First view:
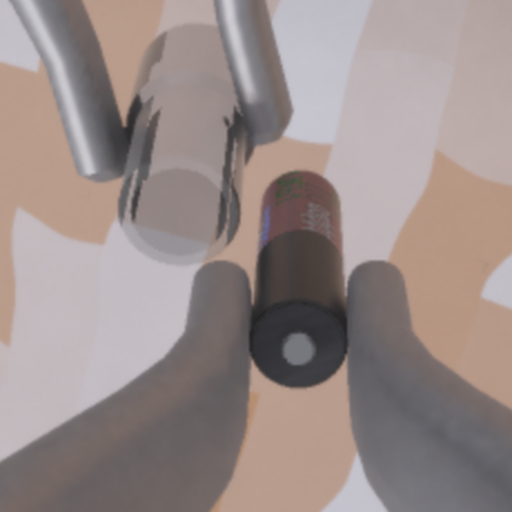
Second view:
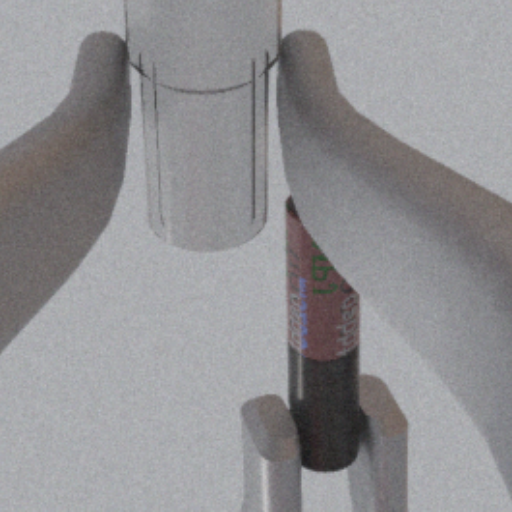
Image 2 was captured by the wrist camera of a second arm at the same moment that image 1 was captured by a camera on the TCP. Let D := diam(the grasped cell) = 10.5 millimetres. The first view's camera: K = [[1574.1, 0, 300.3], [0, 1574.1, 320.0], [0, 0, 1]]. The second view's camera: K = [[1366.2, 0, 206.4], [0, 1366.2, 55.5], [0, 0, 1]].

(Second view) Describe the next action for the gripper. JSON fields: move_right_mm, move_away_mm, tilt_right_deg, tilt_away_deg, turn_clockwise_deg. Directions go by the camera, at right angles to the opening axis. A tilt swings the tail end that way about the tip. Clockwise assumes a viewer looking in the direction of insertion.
{"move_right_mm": -15.6, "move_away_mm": -3.7, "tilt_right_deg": -2, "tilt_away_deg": 7, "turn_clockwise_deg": 0}
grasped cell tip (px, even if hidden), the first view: (300, 207)
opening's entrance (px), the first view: (179, 212)
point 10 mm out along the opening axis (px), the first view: (173, 247)
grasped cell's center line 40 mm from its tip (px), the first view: (298, 330)
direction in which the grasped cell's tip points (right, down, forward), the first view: [0.01, -0.40, 0.92]
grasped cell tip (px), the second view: (323, 202)
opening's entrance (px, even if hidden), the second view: (207, 214)
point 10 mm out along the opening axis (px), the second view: (208, 270)
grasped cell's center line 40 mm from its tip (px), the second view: (323, 429)
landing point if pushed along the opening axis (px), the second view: (323, 198)
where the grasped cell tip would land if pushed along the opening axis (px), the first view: (300, 205)

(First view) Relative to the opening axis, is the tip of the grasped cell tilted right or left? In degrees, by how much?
right, 1 deg
